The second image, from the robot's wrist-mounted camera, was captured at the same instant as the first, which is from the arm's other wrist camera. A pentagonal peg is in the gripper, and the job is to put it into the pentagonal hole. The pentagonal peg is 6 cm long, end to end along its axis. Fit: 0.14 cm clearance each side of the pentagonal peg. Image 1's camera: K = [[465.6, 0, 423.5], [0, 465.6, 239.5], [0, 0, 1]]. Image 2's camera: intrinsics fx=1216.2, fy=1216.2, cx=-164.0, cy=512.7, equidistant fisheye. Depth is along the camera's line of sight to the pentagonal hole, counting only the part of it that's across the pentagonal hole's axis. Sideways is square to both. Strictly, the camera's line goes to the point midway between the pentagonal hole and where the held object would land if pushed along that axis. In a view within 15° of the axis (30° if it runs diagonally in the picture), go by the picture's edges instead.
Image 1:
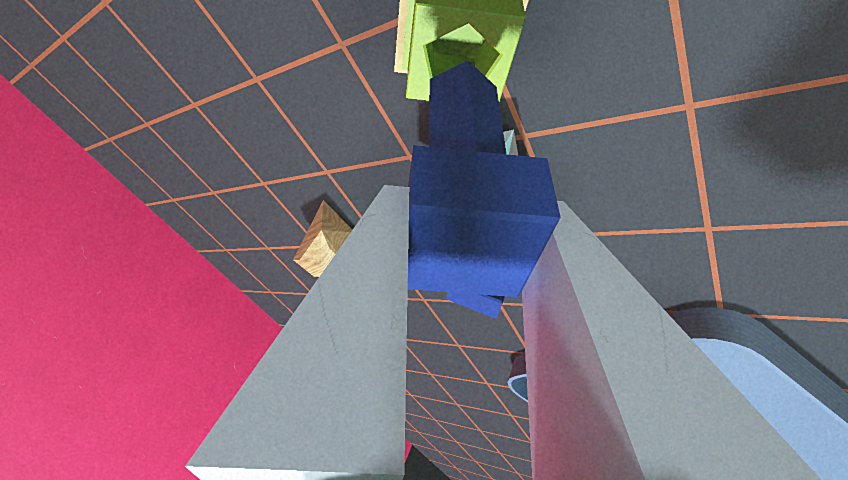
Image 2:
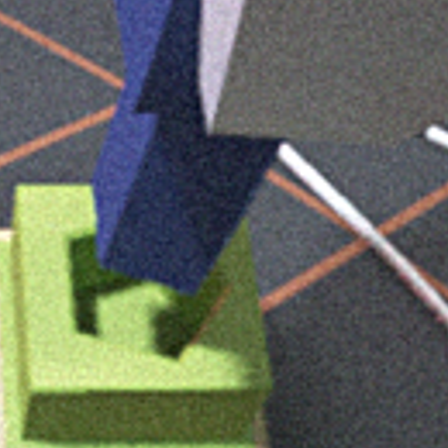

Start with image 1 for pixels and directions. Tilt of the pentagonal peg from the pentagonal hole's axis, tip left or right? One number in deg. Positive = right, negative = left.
-1
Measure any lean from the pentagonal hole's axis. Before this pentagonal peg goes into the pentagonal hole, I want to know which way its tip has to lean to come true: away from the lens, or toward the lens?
Toward the lens
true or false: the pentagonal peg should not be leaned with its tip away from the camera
true
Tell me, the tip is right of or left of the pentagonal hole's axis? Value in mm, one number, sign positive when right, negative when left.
-0.3
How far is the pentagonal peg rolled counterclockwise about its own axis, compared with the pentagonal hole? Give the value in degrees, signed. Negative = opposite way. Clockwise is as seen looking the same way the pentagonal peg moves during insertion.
0
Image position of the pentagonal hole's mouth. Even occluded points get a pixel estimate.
(460, 61)
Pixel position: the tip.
(461, 92)
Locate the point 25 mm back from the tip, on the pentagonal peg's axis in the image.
(464, 149)
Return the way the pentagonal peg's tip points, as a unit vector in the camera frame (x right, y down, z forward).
[0.01, -0.78, 0.62]
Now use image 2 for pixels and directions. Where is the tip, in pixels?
(159, 226)
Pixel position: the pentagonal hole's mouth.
(143, 282)
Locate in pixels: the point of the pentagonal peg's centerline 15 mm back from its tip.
(189, 159)
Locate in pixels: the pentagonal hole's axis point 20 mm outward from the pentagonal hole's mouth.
(170, 203)
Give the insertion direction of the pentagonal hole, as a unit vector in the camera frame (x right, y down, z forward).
[0.06, 0.30, 0.95]
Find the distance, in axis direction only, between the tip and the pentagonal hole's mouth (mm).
14.4 mm
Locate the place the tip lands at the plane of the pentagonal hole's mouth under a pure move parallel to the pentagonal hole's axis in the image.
(141, 281)
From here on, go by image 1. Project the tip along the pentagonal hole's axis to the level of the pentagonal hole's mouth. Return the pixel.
(459, 62)
